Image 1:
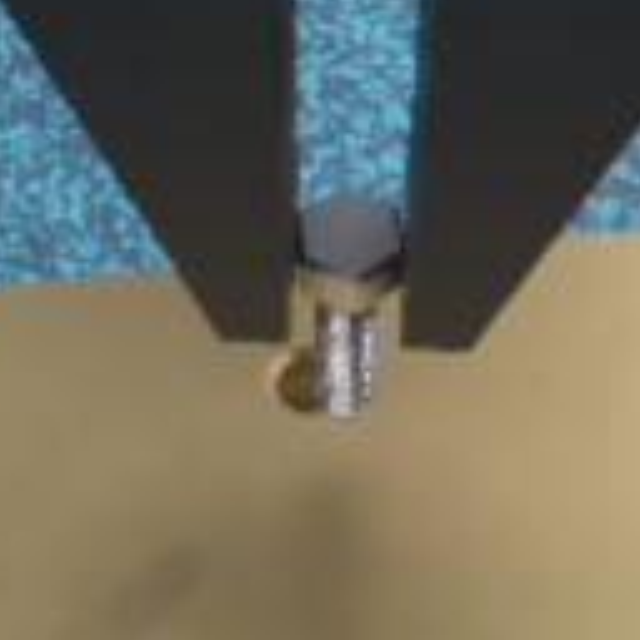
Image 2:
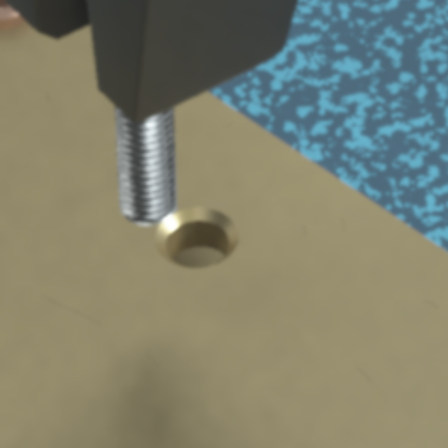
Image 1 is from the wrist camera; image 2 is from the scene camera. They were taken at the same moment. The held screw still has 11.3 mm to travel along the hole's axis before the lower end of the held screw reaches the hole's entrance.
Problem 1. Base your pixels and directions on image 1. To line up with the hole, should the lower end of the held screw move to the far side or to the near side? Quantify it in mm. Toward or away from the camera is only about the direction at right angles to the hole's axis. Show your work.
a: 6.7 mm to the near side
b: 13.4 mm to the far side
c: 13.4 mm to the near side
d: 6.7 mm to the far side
Image 1: tip at [343, 396], hole at [305, 381]
Image 2: tip at [148, 208], hole at [196, 237]
Let g be the gap along the axis, d the offset away from image 1's camera, and s the offset to the right in image 1
s ≈ 3.5 mm
In image 1 it looks -1.2 mm out along the axis: 0.44 g + 0.9 d - 0.02 s = -1.2
In image 2 it looks 2.8 mm out along the axis: 0.68 g + 0.39 d - 0.62 s = 2.8
Solving: g = 11.2 mm, d = -6.7 mm
Answer: d
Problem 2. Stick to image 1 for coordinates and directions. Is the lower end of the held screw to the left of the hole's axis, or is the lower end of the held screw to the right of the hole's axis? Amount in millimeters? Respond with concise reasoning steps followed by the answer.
Tip at [343, 396], hole at [305, 381]
Gap along the axis ≈ 11.3 mm
Pushed straight in, it lands at [339, 448]
Its miss has a component of 36.8 px right
Scale that way ≈ 10.6 px/mm
Offset = 36.8 / 10.6 = 3.5 mm
Answer: right, 3.5 mm
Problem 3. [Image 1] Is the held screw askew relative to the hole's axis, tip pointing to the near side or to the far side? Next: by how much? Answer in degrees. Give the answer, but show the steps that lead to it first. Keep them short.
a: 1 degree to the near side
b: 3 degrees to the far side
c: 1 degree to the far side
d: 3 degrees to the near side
If it were straight, the held screw would be seen about 26° from end-on
It's seen about 29° from end-on
Its rear end leans 29 - 26 = 3° to the far side, so its tip points to the near side
Answer: d
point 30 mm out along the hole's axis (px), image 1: [310, 211]
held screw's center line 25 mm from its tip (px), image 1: [350, 231]
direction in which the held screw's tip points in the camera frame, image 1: [0.04, 0.40, 0.92]
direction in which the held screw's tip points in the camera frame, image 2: [-0.05, 0.73, 0.68]
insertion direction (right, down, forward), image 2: [-0.03, 0.70, 0.71]
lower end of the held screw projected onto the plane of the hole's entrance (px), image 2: [156, 295]
